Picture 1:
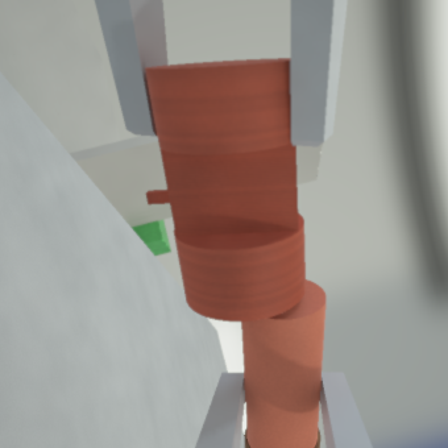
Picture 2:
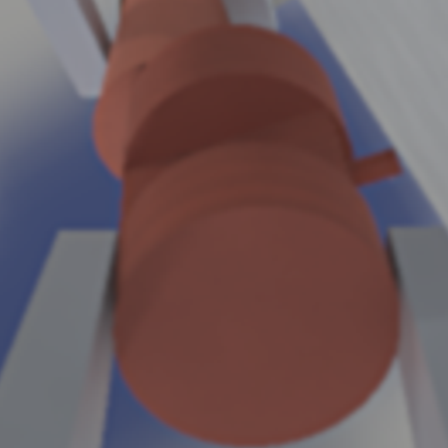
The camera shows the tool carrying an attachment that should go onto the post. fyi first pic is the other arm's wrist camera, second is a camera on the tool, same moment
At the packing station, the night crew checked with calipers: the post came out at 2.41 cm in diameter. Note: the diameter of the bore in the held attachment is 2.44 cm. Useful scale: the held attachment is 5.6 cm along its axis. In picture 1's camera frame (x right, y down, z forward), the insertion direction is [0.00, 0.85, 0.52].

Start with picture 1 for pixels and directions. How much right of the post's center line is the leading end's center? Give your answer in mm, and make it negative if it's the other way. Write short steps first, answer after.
Leading end at (246, 290), post at (283, 295)
Gap along the axis ≈ 1.0 mm
Pushed straight on, it lands at (246, 293)
Its miss has a component of 36.8 px left
Scale that way ≈ 3.58 px/mm
Offset = 36.8 / 3.58 = 10.3 mm
Answer: -10.3
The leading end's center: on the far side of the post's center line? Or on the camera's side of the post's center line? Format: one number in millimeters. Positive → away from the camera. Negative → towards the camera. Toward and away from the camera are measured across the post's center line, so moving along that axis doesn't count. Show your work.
Picture 1: leading end at (246, 290), post at (283, 295)
Picture 2: leading end at (232, 121), post at (168, 129)
Let g be the gap along the axis, d the offset away from picture 1's camera, and s the offset to the right in picture 1
s ≈ -10.3 mm
In picture 1 it looks 1.5 mm out along the axis: 0.86 g + 0.5 d + 0.02 s = 1.5
In picture 2 it looks -2.4 mm out along the axis: 0.44 g + 0.79 d + 0.42 s = -2.4
Solving: g = 0.8 mm, d = 2.0 mm
Answer: 2.0
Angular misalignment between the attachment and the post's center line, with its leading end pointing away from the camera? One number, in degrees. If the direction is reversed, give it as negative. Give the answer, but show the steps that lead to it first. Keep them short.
If it were straight, the attachment would be seen about 61° from end-on
It's seen about 62° from end-on
Its rear end leans 62 - 61 = 1° away from the camera, so its leading end points towards the camera
Answer: -1
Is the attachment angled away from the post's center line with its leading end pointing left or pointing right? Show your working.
Leading end at (246, 290)
50 mm back along its center line: (225, 92)
If it were straight, that would be at (237, 92)
The difference has a component of 11.4 px left
At about 4.54 px/mm, that's 11.4 / 4.54 = 2.5 mm
Its rear end leans asin(2.5 / 50) = 3° that way, so its leading end points right
Answer: right
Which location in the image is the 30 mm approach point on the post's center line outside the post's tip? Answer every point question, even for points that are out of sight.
(283, 189)
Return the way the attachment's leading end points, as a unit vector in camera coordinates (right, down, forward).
[0.05, 0.86, 0.51]
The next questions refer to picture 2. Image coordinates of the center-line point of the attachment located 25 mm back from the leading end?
(242, 199)
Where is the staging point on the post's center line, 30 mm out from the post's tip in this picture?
(156, 226)
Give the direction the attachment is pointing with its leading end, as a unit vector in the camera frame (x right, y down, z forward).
[-0.05, -0.40, 0.92]
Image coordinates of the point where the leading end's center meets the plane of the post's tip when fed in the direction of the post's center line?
(232, 119)
